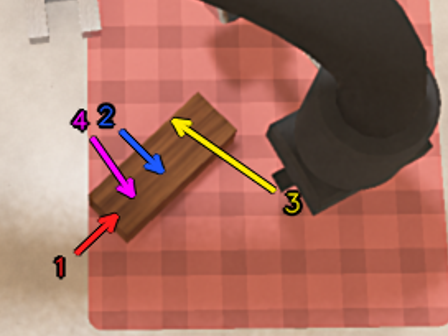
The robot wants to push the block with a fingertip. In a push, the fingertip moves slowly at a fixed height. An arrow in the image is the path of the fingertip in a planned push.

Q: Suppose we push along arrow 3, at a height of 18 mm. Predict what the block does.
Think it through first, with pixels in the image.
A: The push goes from (273, 190) to (174, 121).
In the image, it goes mostly left.
The center of mass is at (162, 168).
The push's line passes above the center of mass.
Pushing left, above the center of mass, turns it counterclockwise.
Answer: It slides, and turns counterclockwise by about 35° (seen from above).
